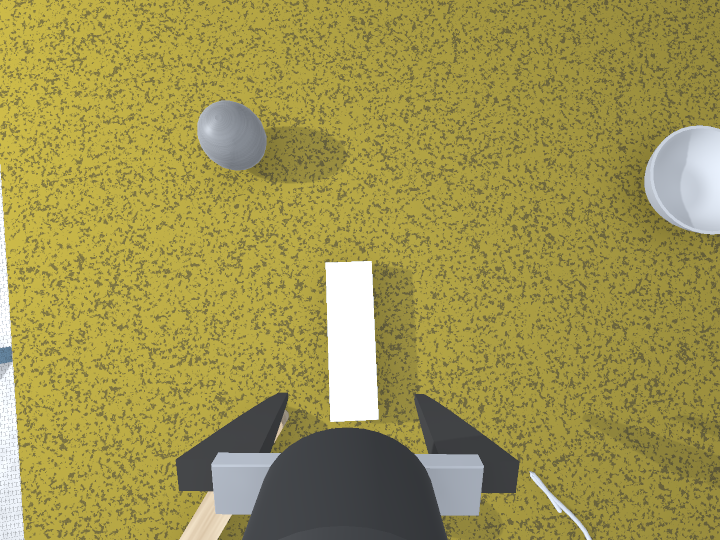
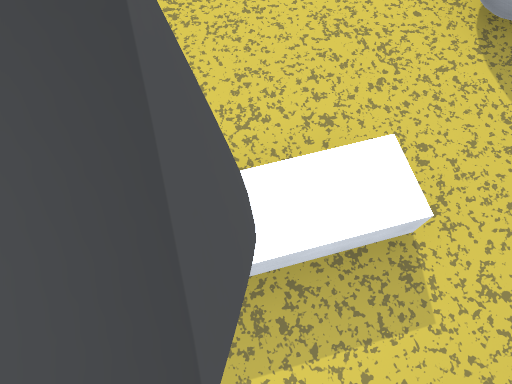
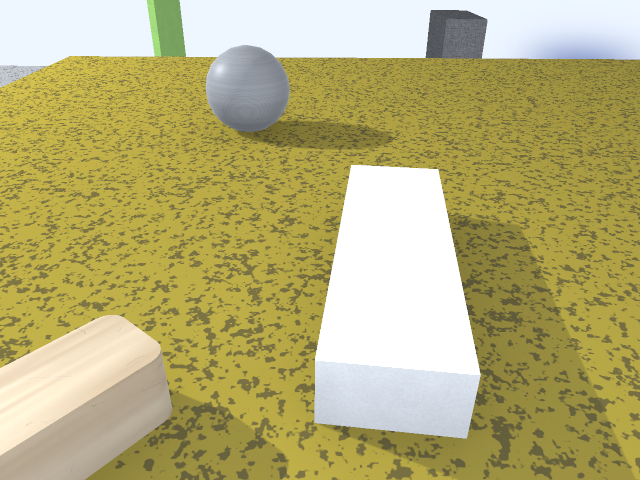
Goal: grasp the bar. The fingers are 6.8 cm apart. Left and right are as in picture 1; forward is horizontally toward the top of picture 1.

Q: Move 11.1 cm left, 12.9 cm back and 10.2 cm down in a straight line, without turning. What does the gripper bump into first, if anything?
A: Nothing
